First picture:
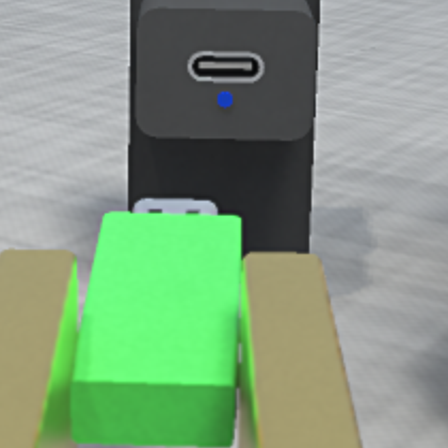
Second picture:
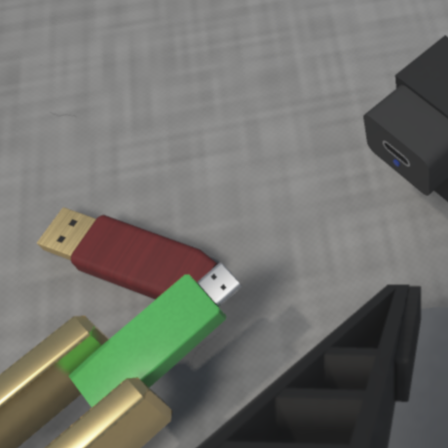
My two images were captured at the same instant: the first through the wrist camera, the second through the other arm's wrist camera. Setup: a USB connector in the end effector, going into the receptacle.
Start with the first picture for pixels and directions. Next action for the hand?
Tilt the USB connector's back end 6 deg toward the top of the picture, pivoting on its tip. Shift the USB connector 5.8 mm right and 3.4 mm toward the top of the picture. Then slide it straight in.
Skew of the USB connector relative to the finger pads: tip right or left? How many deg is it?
right, 2 deg
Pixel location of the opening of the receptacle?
[225, 66]
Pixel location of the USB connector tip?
[175, 210]
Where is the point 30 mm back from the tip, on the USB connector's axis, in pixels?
[158, 358]
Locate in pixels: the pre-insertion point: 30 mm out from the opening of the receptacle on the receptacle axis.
[231, 129]
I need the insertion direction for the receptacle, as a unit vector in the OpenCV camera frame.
[0.02, -0.26, 0.97]
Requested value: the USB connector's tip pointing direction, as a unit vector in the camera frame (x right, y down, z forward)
[0.05, -0.35, 0.93]
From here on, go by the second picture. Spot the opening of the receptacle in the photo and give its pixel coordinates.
[396, 153]
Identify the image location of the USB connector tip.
[231, 273]
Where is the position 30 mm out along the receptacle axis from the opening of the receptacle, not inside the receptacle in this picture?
[305, 231]
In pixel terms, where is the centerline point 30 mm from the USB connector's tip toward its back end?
[123, 368]
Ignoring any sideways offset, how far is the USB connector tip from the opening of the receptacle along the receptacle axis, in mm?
47.9 mm
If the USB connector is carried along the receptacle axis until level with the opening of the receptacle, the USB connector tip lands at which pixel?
[381, 147]
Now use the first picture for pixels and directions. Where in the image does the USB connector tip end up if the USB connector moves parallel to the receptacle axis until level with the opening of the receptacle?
[180, 92]
